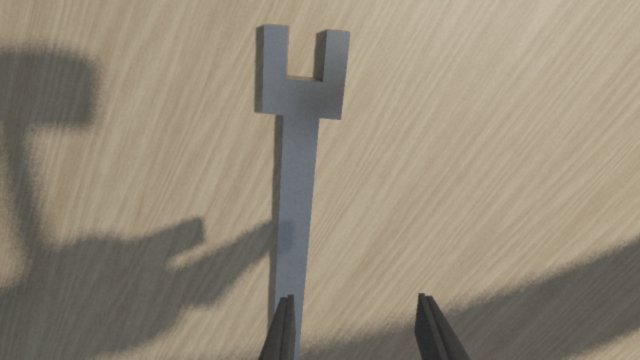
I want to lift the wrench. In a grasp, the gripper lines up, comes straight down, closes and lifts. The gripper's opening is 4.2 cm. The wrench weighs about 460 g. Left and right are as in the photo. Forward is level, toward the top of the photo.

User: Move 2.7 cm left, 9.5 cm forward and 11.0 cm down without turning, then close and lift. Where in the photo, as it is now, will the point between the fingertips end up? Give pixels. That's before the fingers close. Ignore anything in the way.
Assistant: (291, 7)

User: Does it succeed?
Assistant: No

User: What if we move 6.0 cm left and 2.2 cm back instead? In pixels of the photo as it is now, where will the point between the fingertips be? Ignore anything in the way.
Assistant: (192, 357)

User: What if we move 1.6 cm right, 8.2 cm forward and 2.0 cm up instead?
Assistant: (454, 86)
